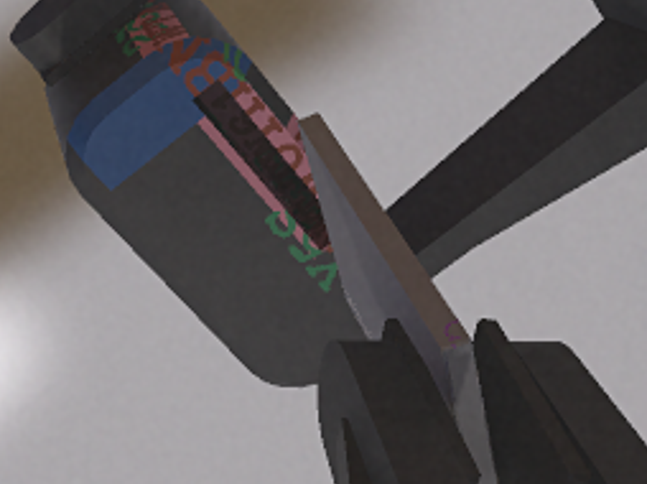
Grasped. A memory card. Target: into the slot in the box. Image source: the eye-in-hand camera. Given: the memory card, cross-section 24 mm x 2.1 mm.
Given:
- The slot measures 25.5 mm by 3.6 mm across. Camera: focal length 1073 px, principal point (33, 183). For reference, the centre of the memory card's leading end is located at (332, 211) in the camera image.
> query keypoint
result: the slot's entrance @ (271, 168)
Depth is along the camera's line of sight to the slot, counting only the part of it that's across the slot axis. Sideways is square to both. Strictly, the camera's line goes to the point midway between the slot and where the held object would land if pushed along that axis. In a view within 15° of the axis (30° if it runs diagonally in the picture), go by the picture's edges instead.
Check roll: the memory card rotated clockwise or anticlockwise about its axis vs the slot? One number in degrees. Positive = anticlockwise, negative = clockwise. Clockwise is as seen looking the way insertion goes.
-19
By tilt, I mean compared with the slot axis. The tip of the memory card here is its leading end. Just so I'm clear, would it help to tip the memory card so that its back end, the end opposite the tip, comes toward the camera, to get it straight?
Yes
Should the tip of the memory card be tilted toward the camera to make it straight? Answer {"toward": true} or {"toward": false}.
{"toward": false}
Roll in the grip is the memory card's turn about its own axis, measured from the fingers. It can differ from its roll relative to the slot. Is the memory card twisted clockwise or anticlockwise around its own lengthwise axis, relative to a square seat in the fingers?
Anticlockwise
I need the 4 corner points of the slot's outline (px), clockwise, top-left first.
(191, 100), (218, 78), (346, 232), (320, 251)
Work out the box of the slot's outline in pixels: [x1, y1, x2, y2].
[191, 78, 346, 251]
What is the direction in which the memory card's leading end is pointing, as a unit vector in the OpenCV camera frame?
[-0.11, -0.55, 0.83]
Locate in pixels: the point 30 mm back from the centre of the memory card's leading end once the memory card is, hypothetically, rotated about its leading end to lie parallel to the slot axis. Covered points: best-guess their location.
(471, 396)
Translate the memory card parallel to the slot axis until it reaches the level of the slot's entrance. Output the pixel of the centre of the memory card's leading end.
(291, 156)
